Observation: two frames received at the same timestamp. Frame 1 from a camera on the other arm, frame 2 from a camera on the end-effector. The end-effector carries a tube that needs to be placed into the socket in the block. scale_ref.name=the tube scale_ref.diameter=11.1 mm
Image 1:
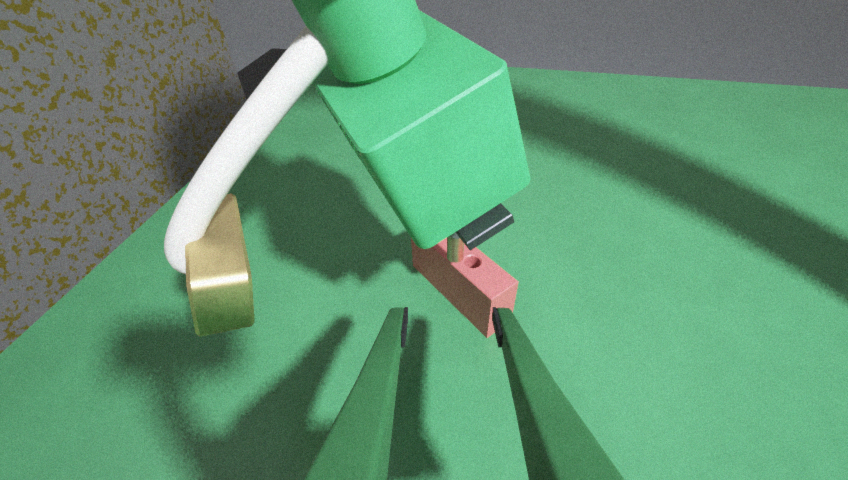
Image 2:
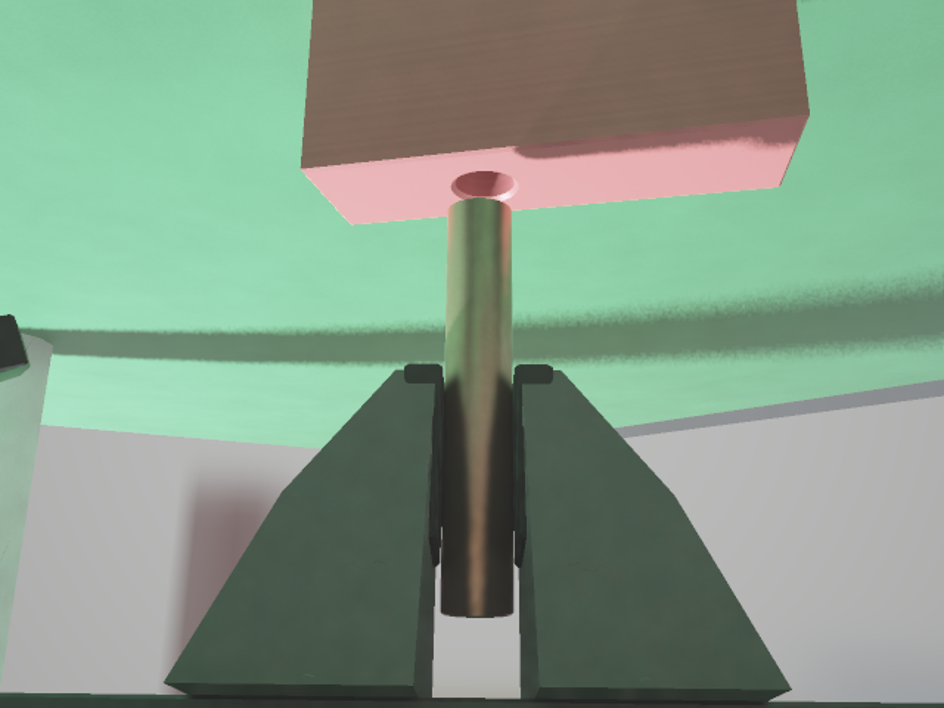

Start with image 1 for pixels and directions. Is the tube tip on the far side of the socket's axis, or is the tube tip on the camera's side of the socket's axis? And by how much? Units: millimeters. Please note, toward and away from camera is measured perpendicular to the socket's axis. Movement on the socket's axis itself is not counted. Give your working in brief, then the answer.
Image 1: leading end at (455, 256), socket at (472, 261)
Image 2: leading end at (479, 212), socket at (484, 187)
Let g be the gap along the axis, d the offset away from image 1's camera, and s the offset to the right in image 1
s ≈ -11.8 mm
In image 1 it looks 2.2 mm out along the axis: 0.69 g + 0.72 d + 0.02 s = 2.2
In image 2 it looks -0.9 mm across the axis (right is positive): 0.85 d - 0.52 s = -0.9
Solving: g = 12.2 mm, d = -8.3 mm
Answer: Camera's side, 8.3 mm
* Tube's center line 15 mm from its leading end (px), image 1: (455, 240)
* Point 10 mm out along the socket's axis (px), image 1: (473, 251)
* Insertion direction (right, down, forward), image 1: [0.01, 0.74, 0.68]
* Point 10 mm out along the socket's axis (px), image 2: (484, 235)
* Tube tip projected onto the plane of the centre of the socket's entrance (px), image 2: (480, 149)
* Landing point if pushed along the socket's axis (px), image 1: (454, 269)
